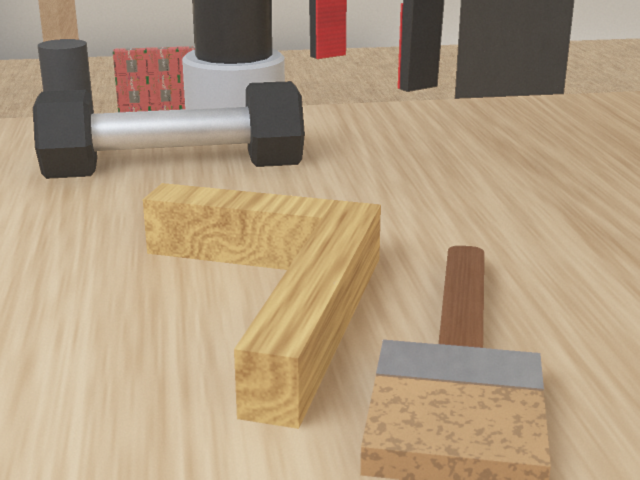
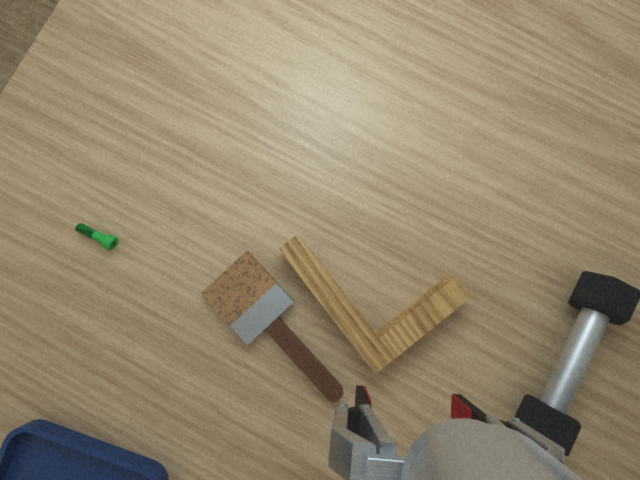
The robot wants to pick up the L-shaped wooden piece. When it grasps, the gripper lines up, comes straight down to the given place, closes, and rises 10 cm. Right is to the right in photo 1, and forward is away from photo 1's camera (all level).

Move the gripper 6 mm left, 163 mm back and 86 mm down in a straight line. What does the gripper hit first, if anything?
The L-shaped wooden piece
